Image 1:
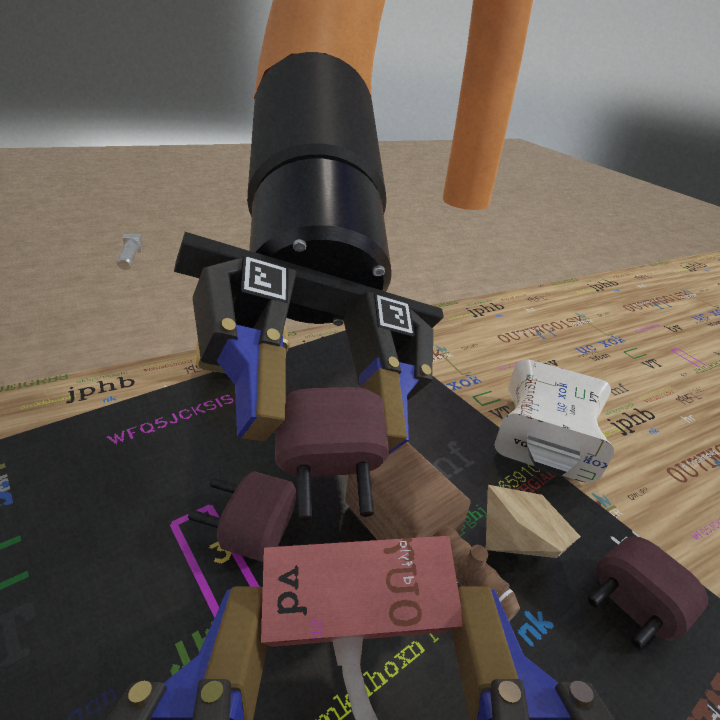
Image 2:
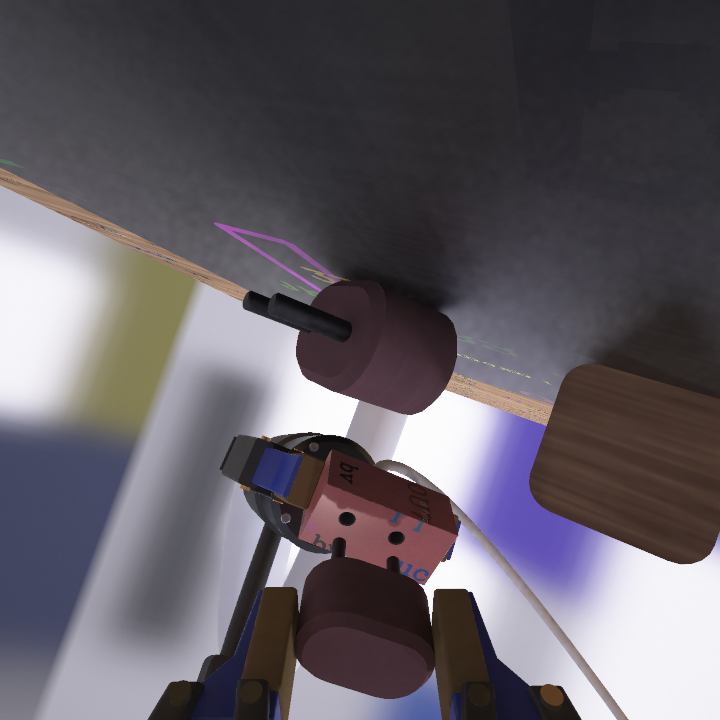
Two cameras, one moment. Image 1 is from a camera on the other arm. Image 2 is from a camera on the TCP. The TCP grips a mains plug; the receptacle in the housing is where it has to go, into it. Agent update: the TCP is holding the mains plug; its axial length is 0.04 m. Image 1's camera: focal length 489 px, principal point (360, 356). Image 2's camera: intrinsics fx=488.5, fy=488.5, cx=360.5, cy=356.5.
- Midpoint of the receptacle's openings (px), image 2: (371, 528)

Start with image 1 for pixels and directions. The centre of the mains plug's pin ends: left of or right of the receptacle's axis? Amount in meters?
0.002 m left

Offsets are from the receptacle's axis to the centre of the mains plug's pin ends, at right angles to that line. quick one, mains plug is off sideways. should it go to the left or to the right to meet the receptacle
to the right
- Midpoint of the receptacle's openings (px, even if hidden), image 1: (343, 553)

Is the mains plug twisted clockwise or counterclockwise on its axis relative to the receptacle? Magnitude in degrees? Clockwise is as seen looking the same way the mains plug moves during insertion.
2° counterclockwise
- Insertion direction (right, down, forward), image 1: [0.07, 0.84, -0.53]
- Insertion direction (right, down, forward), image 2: [0.01, -0.36, 0.93]
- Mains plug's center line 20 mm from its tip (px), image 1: (332, 455)
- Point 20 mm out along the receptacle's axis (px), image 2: (372, 573)
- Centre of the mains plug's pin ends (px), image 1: (336, 517)
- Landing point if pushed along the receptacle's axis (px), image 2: (366, 529)

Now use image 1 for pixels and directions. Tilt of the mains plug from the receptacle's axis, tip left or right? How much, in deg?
1° right

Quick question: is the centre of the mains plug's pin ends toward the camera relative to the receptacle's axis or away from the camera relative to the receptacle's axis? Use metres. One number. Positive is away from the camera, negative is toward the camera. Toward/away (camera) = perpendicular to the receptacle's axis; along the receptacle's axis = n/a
-0.001

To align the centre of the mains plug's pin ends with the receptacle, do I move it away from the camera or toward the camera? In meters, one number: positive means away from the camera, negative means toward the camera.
0.001
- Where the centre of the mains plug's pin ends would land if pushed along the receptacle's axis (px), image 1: (337, 553)
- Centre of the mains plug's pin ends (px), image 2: (366, 550)
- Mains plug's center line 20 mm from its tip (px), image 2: (365, 600)
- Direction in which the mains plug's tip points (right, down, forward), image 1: [0.09, 0.84, -0.54]

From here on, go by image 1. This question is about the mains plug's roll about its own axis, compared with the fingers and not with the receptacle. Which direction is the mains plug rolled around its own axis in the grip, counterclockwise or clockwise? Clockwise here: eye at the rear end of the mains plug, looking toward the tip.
Clockwise

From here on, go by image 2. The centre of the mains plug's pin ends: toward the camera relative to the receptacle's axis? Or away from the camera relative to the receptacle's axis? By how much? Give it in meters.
0.000 m
